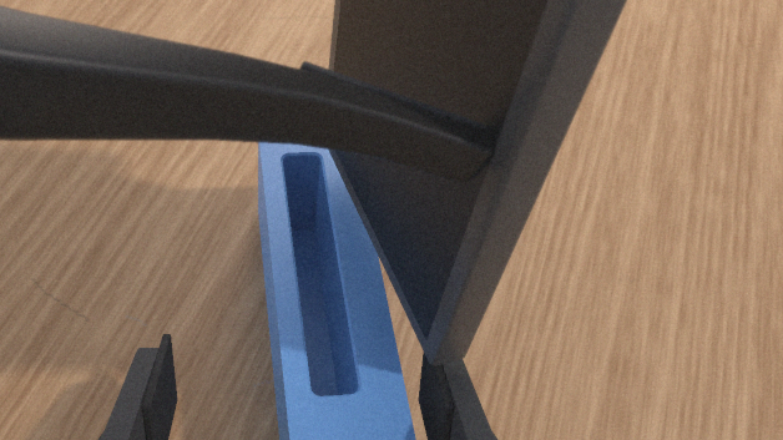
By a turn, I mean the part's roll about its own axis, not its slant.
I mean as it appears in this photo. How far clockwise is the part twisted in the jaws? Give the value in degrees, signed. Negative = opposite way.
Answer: -12
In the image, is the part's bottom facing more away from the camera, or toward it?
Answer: away
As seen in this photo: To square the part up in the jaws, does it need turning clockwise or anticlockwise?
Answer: clockwise
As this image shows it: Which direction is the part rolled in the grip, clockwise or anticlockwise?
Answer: anticlockwise
